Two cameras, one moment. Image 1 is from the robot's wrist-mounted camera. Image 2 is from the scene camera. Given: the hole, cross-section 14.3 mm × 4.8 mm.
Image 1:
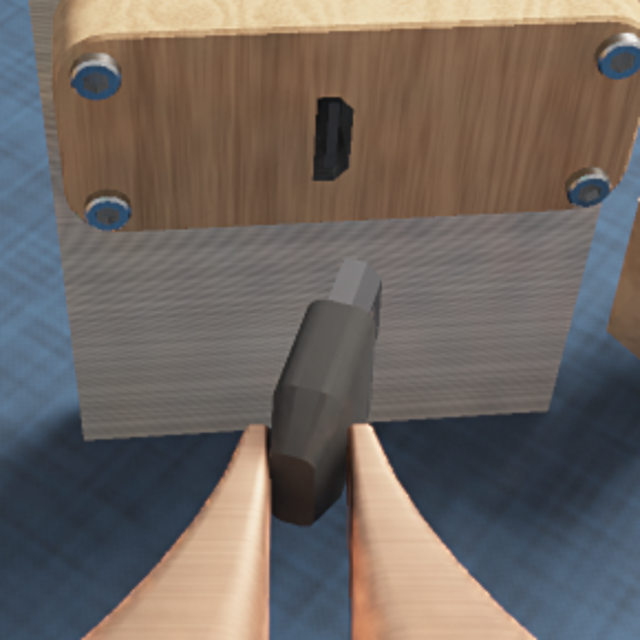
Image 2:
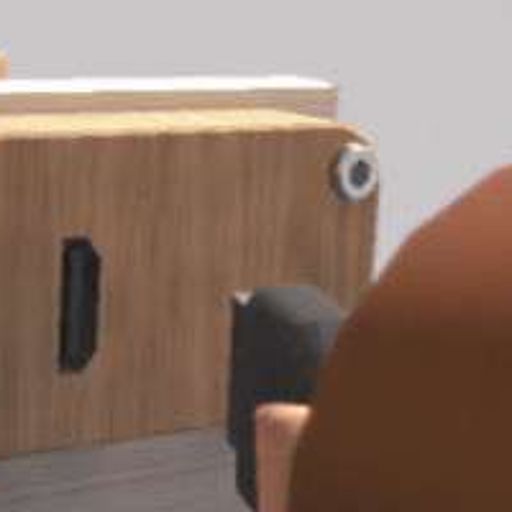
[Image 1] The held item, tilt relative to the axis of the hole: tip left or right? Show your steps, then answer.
Tip at [362, 300]
20 mm back along its center line: [313, 433]
If it were straight, that would be at [386, 437]
The difference has a component of 72.0 px left
At about 9.27 px/mm, that's 72.0 / 9.27 = 7.8 mm
Its tail end leans asin(7.8 / 20) = 23° that way, so its tip points right
Answer: right
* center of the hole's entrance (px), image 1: [333, 140]
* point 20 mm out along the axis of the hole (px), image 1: [353, 249]
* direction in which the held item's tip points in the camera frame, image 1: [0.29, -0.72, 0.63]
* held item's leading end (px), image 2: [252, 366]
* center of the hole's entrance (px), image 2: [79, 305]
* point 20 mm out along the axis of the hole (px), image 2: [197, 347]
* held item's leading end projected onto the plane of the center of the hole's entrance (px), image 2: [79, 305]
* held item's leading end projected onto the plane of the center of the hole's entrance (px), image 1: [333, 139]
